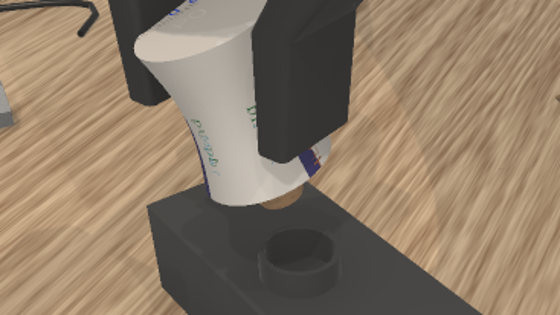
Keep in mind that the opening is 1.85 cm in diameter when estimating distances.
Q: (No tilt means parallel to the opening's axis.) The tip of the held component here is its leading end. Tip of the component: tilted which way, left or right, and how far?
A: 18° to the right
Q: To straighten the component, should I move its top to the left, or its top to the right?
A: Top to the right
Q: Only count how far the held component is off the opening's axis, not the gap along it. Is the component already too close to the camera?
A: Yes
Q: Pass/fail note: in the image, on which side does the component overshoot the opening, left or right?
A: Left
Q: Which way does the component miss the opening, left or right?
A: left
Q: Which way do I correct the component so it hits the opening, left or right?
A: right
